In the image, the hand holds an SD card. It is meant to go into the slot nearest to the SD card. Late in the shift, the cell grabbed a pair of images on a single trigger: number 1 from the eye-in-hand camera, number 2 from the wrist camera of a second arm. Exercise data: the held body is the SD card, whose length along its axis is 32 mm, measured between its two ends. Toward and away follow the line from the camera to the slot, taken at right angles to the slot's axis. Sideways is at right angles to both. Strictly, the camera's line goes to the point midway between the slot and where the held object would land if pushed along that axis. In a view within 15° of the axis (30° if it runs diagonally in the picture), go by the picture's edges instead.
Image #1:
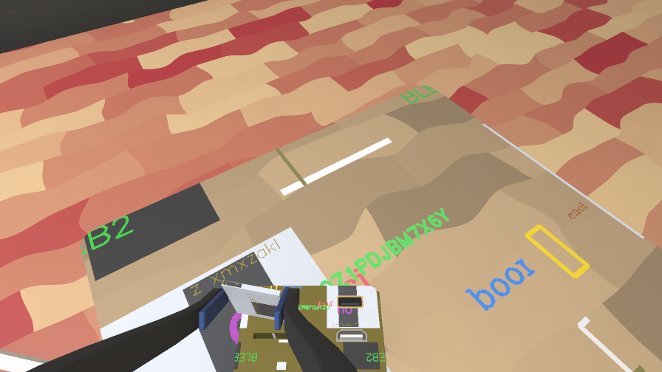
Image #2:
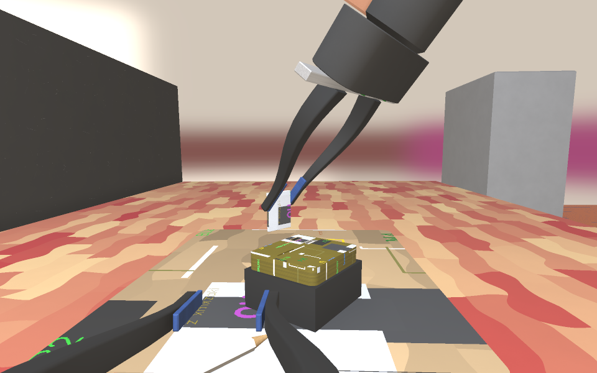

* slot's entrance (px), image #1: [278, 335]
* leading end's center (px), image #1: [262, 315]
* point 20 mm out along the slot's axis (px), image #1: [273, 322]
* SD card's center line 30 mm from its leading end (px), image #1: [251, 289]
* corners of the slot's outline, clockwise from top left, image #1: [254, 332], [302, 332], [302, 338], [253, 338]
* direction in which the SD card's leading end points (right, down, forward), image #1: [0.00, 0.63, 0.77]
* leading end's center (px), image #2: [279, 229]
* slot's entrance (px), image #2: [286, 251]
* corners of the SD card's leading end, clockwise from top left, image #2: [267, 231], [289, 226], [290, 227], [268, 231]
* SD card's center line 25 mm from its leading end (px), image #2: [278, 199]
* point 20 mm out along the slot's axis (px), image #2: [286, 229]
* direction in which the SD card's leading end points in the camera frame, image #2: [0.01, 0.99, 0.13]
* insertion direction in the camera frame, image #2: [0.01, 0.99, 0.13]
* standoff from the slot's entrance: 20 mm
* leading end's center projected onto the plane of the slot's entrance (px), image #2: [279, 252]
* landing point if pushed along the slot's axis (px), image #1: [268, 329]

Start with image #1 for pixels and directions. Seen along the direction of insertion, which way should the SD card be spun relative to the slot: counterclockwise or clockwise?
It should be spun counterclockwise.

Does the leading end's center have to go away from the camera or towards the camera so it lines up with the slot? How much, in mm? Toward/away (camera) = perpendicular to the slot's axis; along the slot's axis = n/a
towards, 5 mm

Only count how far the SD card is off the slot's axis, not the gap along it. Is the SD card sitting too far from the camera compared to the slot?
Yes

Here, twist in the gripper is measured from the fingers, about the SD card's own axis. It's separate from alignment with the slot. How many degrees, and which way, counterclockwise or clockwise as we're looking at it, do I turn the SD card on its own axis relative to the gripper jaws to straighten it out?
11 degrees counterclockwise
